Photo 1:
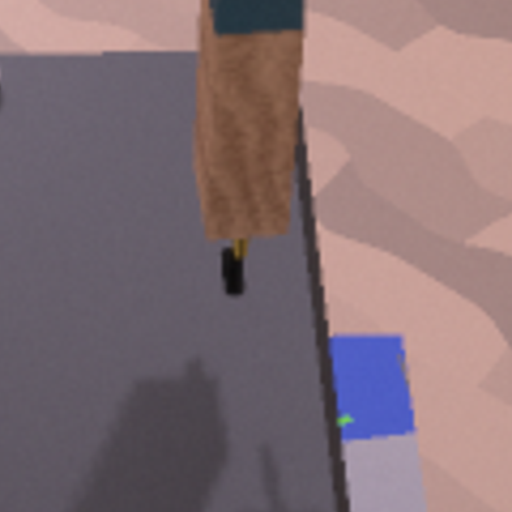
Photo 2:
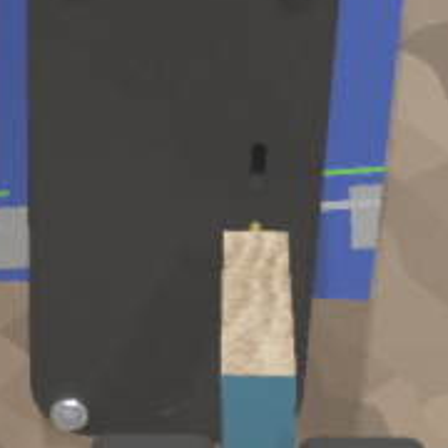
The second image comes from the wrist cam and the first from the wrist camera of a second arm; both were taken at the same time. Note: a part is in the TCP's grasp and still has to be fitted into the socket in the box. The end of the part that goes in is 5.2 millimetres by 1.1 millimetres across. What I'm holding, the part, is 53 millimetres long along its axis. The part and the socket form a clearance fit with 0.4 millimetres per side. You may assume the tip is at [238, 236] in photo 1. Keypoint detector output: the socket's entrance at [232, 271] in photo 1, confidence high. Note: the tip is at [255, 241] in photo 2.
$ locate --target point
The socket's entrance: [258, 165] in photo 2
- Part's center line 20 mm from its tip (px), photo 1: [248, 63]
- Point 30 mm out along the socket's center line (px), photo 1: [254, 9]
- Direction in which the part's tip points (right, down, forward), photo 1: [0.00, 0.60, 0.80]
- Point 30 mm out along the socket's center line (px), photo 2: [268, 320]
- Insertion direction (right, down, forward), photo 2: [0.05, -0.36, 0.93]
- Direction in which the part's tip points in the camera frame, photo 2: [0.07, -0.39, 0.92]
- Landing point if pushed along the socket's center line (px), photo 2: [252, 199]
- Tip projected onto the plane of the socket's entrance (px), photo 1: [231, 311]

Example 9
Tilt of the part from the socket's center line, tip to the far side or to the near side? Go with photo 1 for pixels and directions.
Far side

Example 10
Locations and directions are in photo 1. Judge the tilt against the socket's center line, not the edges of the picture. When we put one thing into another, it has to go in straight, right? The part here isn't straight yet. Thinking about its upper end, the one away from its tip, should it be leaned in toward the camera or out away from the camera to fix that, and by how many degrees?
Out away from the camera, 2 degrees.

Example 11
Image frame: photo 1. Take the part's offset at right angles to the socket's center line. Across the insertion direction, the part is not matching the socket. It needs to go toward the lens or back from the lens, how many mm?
Back from the lens, 4.7 mm.

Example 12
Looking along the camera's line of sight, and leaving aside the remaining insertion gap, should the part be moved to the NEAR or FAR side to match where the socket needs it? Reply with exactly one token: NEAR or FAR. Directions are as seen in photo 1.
FAR
